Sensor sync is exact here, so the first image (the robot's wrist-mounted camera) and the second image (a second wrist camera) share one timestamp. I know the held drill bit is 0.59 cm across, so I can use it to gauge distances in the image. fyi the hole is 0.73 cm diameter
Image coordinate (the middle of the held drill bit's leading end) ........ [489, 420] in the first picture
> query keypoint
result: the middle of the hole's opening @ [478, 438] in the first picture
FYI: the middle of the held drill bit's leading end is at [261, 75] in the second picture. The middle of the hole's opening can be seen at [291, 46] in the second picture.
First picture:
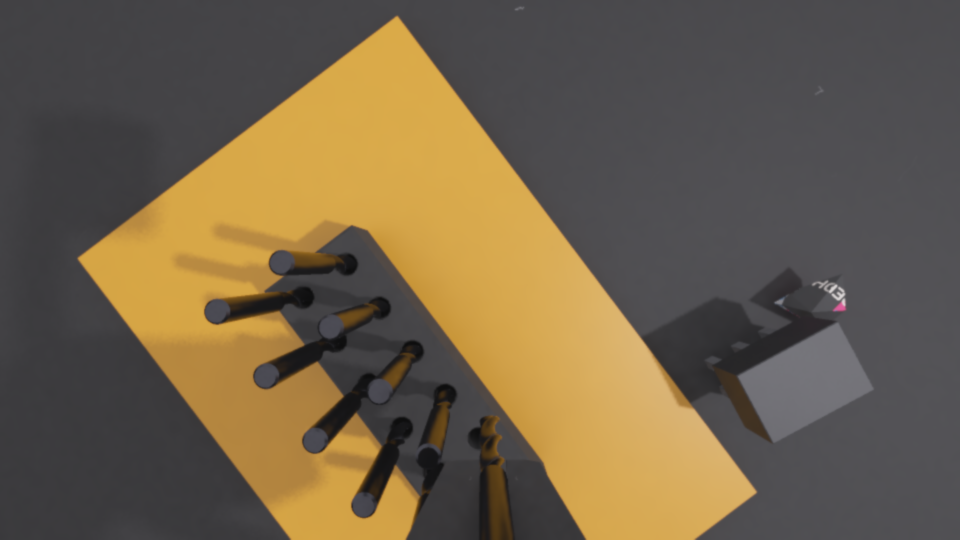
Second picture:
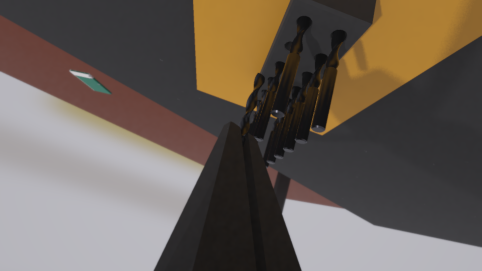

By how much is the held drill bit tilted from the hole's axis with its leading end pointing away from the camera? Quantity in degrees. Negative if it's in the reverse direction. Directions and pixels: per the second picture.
0
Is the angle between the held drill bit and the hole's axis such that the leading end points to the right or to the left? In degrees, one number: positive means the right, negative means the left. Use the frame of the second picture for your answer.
0
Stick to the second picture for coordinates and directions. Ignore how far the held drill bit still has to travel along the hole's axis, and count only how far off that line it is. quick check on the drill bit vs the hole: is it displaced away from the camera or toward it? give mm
away from the camera, 6.8 mm
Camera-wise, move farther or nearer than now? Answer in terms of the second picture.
Nearer
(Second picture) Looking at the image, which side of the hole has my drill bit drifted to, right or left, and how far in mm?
Left, 10.8 mm
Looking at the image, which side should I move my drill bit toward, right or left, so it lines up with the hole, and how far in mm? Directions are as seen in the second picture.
Right, 10.8 mm
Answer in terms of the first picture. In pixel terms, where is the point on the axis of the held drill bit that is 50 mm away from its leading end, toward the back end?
[494, 506]
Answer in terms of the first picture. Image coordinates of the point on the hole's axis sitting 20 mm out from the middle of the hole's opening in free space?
[478, 463]
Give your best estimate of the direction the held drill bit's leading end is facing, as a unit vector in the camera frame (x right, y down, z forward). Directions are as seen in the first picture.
[0.00, 0.00, 1.00]
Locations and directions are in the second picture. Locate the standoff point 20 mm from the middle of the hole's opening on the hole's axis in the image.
[282, 76]
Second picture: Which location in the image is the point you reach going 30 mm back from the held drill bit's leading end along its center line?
[245, 123]
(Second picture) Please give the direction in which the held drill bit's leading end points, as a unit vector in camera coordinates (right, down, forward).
[0.30, -0.89, 0.33]
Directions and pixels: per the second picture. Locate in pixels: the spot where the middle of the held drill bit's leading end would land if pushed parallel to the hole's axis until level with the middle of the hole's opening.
[270, 49]
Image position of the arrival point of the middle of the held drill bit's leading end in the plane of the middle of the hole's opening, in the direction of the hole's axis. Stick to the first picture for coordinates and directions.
[488, 401]
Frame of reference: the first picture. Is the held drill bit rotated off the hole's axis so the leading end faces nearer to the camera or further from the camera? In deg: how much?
0°
